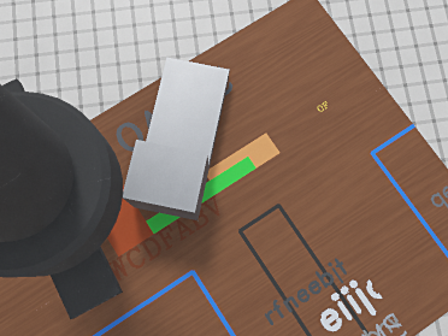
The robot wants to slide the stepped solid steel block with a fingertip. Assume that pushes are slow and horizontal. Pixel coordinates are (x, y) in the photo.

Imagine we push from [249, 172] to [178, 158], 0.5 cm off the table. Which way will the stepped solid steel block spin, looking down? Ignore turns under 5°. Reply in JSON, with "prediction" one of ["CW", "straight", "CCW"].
{"prediction": "straight"}
